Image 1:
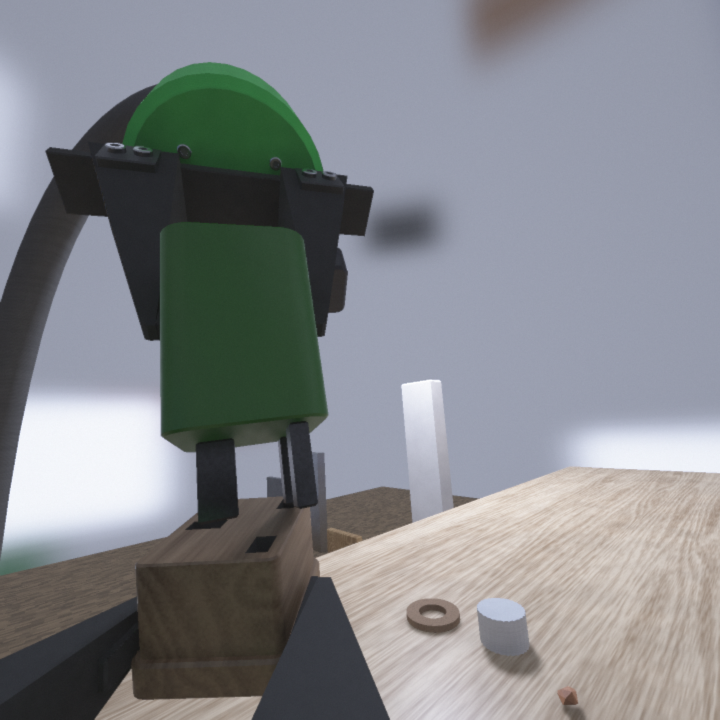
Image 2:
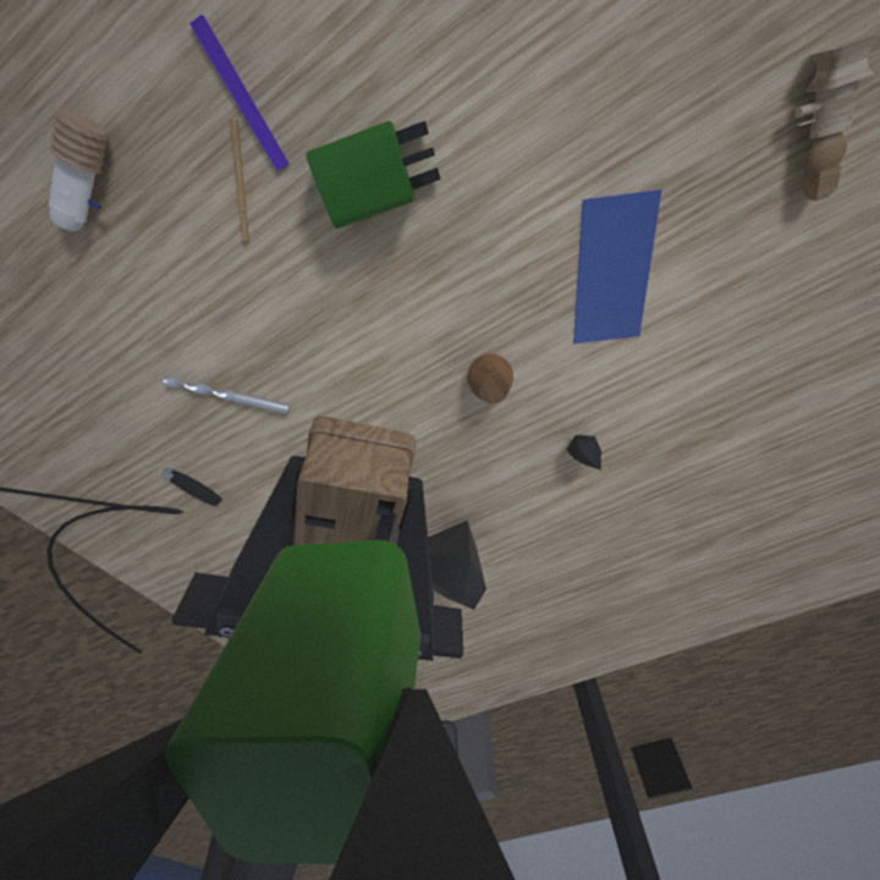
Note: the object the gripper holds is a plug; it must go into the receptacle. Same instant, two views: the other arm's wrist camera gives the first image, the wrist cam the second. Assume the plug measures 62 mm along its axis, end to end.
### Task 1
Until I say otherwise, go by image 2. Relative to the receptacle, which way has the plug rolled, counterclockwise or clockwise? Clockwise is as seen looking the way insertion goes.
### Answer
counterclockwise
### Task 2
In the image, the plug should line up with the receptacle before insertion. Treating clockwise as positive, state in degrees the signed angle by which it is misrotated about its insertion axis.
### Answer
-22°
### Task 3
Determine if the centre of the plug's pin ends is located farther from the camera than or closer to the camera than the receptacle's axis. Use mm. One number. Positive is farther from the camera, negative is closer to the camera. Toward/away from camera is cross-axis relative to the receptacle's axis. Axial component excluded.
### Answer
6.4
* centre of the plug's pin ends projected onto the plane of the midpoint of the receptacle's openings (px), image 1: (257, 534)
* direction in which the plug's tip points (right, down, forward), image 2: [0.05, -0.43, 0.90]
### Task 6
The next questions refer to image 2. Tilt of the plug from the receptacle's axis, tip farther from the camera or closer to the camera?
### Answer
farther
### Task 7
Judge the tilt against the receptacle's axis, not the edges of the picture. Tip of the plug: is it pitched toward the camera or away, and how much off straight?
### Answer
Away, 16°
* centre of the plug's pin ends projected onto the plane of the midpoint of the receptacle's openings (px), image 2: (367, 542)
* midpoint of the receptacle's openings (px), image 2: (346, 526)
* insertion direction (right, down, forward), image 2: [0.01, -0.67, 0.74]
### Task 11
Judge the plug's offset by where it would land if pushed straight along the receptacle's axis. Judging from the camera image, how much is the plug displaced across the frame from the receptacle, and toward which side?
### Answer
6.8 mm toward the right
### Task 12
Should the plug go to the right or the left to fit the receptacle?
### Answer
It should go to the left.
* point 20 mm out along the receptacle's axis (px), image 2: (333, 590)
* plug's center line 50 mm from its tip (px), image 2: (310, 732)
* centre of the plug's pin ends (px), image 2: (365, 555)
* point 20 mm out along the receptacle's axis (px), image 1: (232, 439)
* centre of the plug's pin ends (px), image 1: (255, 513)
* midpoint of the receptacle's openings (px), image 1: (237, 523)
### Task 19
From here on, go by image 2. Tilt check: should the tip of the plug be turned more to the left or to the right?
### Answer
left
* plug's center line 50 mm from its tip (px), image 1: (240, 310)
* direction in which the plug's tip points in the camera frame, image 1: [0.17, 0.94, -0.29]
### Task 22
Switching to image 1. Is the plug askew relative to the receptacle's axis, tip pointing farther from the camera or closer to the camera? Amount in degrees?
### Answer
closer, 17°
